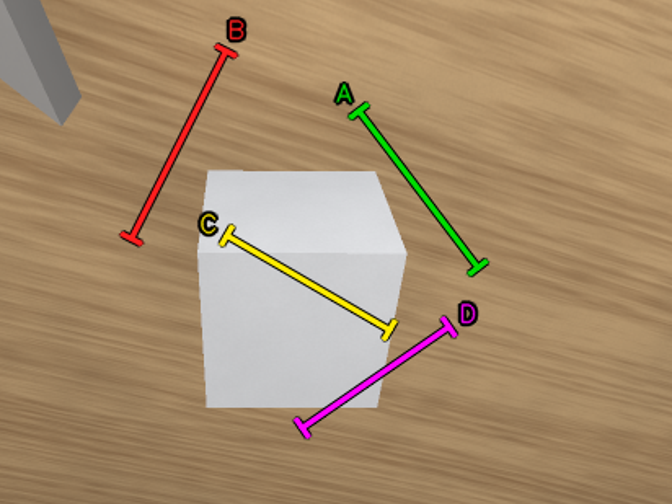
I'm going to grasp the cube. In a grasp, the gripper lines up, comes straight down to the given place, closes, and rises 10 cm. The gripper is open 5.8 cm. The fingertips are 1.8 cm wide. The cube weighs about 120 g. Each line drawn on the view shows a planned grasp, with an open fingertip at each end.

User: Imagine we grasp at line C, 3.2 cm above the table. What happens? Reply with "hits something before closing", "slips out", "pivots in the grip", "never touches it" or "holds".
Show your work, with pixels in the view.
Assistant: Open fingertips: (226, 235) and (389, 329)
Way in: a finger hits the cube at (198, 273).
Answer: hits something before closing
